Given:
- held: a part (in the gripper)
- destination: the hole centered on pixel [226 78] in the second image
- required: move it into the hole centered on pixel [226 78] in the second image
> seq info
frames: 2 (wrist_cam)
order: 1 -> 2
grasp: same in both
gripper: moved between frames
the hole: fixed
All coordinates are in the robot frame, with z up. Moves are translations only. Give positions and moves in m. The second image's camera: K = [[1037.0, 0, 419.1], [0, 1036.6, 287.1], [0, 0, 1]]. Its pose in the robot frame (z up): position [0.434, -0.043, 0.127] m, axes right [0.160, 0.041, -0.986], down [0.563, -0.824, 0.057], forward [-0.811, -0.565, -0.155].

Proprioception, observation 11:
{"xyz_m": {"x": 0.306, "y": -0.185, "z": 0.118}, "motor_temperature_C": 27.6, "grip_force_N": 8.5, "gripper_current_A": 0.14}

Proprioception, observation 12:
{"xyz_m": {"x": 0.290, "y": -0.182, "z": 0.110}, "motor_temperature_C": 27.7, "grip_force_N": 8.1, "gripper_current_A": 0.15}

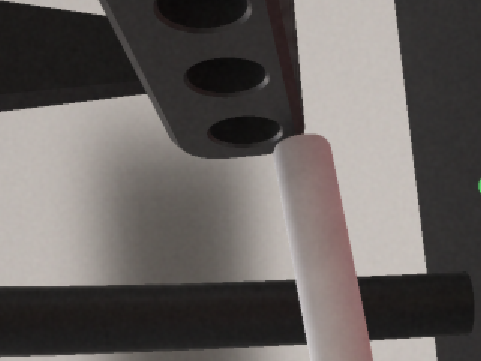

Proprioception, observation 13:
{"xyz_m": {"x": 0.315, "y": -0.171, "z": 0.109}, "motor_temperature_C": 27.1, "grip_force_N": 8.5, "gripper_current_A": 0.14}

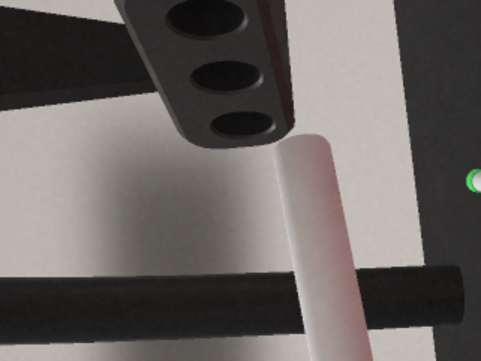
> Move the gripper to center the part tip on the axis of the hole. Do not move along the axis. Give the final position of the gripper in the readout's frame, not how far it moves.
{"x": 0.315, "y": -0.172, "z": 0.121}
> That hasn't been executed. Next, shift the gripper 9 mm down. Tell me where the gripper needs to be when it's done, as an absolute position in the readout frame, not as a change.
{"x": 0.315, "y": -0.171, "z": 0.100}
